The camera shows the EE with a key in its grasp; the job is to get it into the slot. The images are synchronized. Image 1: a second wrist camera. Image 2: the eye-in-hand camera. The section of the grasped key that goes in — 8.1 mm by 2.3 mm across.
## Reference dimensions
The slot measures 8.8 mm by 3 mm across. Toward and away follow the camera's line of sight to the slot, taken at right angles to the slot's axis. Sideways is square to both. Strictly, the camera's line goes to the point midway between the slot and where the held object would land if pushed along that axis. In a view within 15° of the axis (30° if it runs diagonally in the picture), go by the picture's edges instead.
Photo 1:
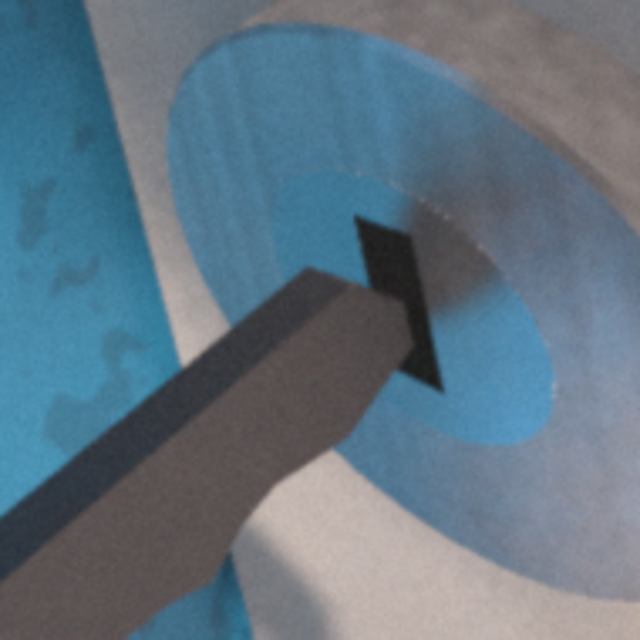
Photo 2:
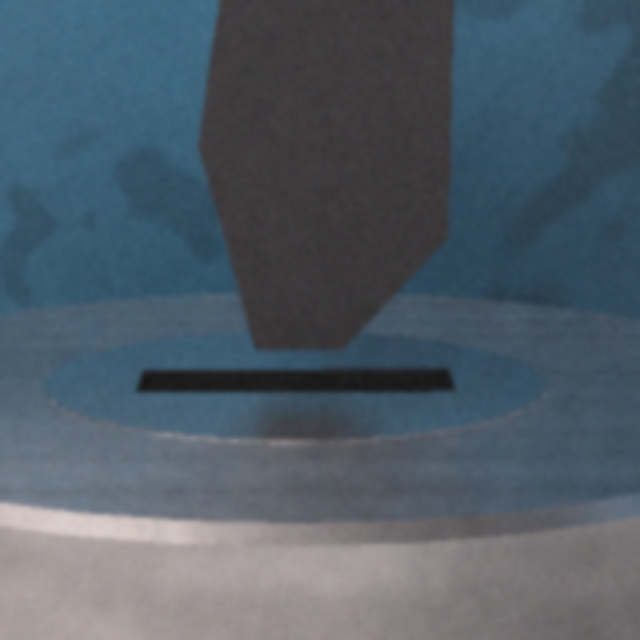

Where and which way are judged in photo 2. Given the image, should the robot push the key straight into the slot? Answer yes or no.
Yes. It's lined up and straight, so slide it straight in.
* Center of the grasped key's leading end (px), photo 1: (385, 314)
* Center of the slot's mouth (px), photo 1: (399, 302)
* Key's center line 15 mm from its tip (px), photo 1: (169, 505)
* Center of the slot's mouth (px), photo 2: (295, 382)
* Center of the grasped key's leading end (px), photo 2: (298, 342)
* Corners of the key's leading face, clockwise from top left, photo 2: (255, 334), (341, 333), (343, 350), (254, 350)
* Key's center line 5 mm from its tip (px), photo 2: (297, 156)
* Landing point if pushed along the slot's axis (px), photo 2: (298, 382)
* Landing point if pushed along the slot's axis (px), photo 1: (399, 301)
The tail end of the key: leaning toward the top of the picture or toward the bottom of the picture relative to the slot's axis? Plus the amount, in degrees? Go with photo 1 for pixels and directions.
Down, 0.2°
